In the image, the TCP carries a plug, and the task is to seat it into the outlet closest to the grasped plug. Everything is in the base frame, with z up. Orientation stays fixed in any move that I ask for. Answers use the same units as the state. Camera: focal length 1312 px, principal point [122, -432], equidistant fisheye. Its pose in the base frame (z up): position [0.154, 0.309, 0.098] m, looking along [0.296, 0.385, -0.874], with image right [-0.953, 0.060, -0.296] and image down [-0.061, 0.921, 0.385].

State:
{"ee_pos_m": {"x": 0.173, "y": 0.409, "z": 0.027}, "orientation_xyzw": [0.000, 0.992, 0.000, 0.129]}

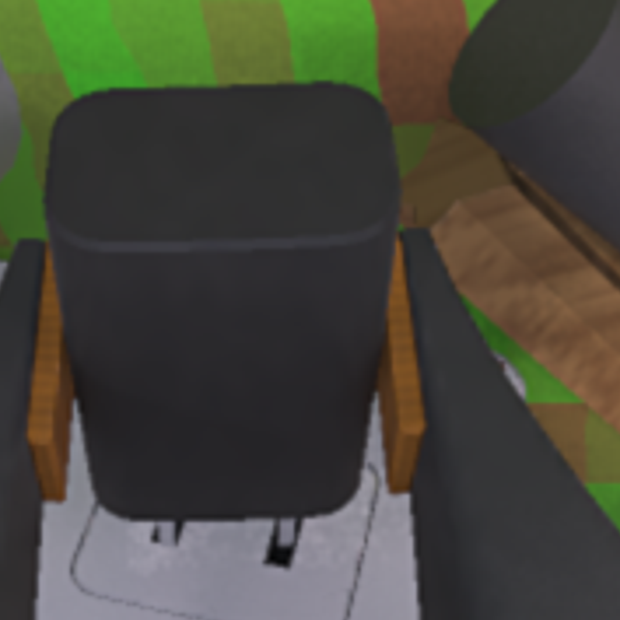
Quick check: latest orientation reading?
[0.000, 0.992, 0.000, 0.129]
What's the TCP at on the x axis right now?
0.173
